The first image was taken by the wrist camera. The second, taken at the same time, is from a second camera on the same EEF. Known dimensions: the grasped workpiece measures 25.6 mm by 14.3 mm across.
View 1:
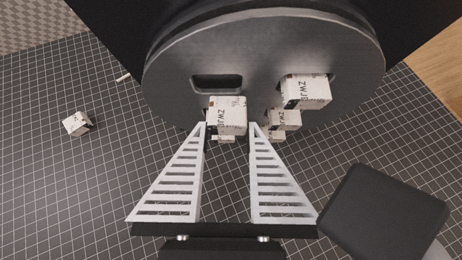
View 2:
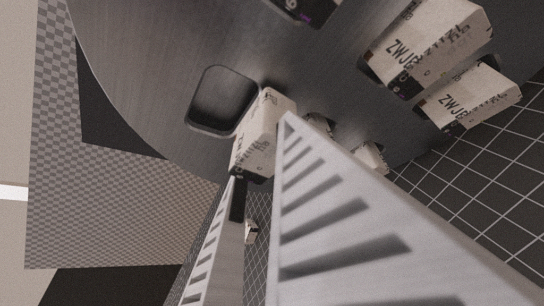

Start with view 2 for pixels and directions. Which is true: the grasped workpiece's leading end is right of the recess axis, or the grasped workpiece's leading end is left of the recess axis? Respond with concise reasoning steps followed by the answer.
Leading end at [264, 117], recess at [221, 108]
Gap along the axis ≈ 3.9 mm
Pushed straight in, it lands at [263, 111]
Its miss has a component of 41.7 px right
Scale that way ≈ 2.45 px/mm
Offset = 41.7 / 2.45 = 17.0 mm
=> Right
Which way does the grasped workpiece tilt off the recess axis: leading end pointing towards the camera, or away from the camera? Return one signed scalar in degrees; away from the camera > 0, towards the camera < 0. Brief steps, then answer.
Leading end at [264, 117]
20 mm back along its center line: [262, 154]
If it were straight, that would be at [271, 156]
The difference has a component of 2.1 px towards the camera
At about 1.75 px/mm, that's 2.1 / 1.75 = 1.2 mm
Its rear end leans asin(1.2 / 20) = 3° that way, so its leading end points away from the camera
=> +3
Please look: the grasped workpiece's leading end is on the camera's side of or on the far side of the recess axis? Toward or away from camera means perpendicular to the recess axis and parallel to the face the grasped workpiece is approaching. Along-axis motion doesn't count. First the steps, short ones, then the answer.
View 2: leading end at [264, 117], recess at [221, 108]
View 1: leading end at [228, 102], recess at [217, 85]
Let g be the gap along the axis, d the offset away from view 2's camera, and s the offset to the right in view 2
s ≈ 17.0 mm
In view 2 it looks 2.2 mm out along the axis: 0.64 g + 0.76 d - 0.12 s = 2.2
In view 1 it looks 7.9 mm across the axis (right is positive): -0.82 d + 0.58 s = 7.9
Solving: g = 3.8 mm, d = 2.4 mm
=> Far side
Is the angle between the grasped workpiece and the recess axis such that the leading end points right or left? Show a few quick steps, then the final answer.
Leading end at [264, 117]
20 mm back along its center line: [262, 154]
If it were straight, that would be at [271, 156]
The difference has a component of 8.7 px left
At about 2.87 px/mm, that's 8.7 / 2.87 = 3.0 mm
Its rear end leans asin(3.0 / 20) = 9° that way, so its leading end points right
=> Right
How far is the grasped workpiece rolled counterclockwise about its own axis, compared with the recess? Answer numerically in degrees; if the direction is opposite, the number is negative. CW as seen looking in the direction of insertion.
0
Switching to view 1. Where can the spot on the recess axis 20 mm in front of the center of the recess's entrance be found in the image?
[217, 113]
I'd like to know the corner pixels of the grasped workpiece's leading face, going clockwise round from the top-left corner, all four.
[209, 95], [246, 95], [244, 107], [211, 107]
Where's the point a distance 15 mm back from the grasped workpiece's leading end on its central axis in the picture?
[227, 119]
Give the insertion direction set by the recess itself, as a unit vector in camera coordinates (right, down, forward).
[-0.01, -0.95, 0.32]
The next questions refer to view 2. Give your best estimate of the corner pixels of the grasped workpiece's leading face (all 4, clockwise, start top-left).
[266, 84], [298, 103], [263, 142], [235, 129]
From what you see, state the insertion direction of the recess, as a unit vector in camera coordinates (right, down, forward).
[-0.13, -0.79, 0.60]
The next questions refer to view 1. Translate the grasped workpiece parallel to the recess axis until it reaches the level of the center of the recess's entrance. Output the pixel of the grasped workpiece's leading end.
[228, 97]
